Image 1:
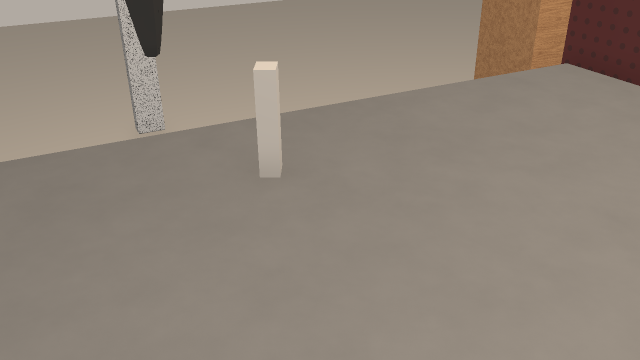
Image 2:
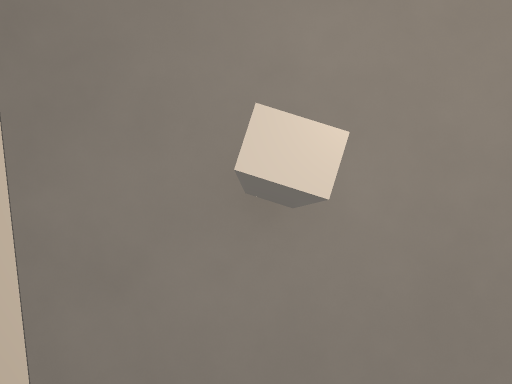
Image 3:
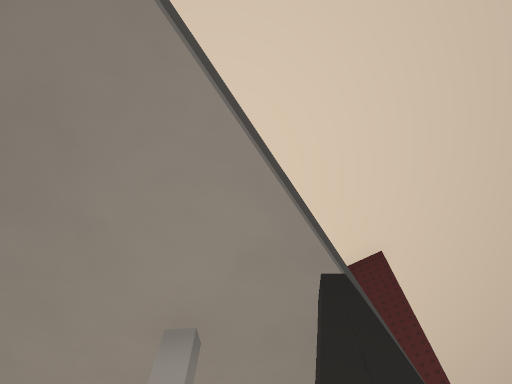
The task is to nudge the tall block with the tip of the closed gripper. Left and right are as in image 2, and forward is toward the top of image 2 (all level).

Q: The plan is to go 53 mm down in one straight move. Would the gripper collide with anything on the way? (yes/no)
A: no
